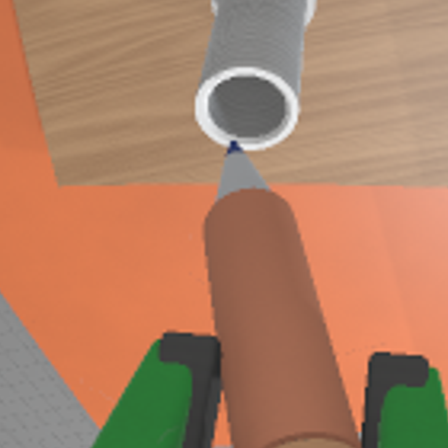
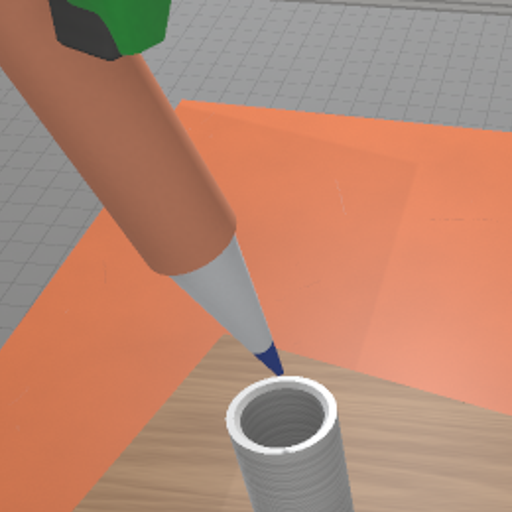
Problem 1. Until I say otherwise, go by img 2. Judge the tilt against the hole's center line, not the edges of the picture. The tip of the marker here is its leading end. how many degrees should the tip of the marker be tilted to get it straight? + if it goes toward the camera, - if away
+3°
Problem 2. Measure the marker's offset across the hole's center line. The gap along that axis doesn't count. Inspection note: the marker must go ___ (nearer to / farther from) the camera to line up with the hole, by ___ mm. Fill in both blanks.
Farther from, 0.8 mm
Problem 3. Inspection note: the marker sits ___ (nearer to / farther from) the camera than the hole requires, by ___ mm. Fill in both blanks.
Nearer to, 0.8 mm
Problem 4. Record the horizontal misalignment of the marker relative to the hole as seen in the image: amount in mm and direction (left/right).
1.4 mm right
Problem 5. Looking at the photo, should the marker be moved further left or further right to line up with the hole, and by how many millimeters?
Further left, 1.4 mm
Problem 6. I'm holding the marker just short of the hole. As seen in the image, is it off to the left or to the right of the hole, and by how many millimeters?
To the right, 1.4 mm
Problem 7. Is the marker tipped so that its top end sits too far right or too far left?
left
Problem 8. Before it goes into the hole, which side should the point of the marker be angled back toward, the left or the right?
It should be angled back toward the left.
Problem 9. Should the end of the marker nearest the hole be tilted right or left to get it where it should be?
left
